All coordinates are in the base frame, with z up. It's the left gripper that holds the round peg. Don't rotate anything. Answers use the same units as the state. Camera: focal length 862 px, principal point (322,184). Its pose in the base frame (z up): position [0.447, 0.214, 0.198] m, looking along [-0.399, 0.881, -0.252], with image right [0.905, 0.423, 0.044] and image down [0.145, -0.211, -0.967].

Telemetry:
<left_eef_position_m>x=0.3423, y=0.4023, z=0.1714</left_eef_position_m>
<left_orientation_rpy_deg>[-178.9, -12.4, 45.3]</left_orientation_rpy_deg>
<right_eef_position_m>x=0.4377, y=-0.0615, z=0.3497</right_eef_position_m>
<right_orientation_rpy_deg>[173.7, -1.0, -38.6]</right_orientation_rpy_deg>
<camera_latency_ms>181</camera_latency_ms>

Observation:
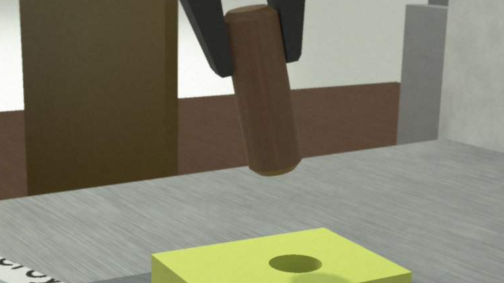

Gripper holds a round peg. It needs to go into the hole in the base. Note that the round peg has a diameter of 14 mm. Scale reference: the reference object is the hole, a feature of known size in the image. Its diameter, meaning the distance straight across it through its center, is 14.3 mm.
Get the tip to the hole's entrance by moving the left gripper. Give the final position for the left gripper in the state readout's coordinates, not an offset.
x=0.3478, y=0.4042, z=0.1461

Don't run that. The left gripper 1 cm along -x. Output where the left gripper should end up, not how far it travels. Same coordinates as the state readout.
x=0.3323, y=0.4023, z=0.1714
